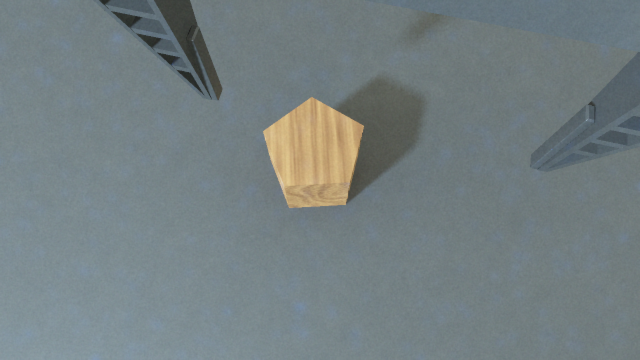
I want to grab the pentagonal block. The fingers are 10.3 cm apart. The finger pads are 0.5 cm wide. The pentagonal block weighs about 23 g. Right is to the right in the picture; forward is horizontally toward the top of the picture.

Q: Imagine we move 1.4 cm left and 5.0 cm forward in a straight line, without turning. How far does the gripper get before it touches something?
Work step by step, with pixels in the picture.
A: Path of the gripper's tip: (370, 127) to (328, 7)
Height above the table: 7.1 cm to 7.1 cm
Nothing is in the way.
Answer: All the way
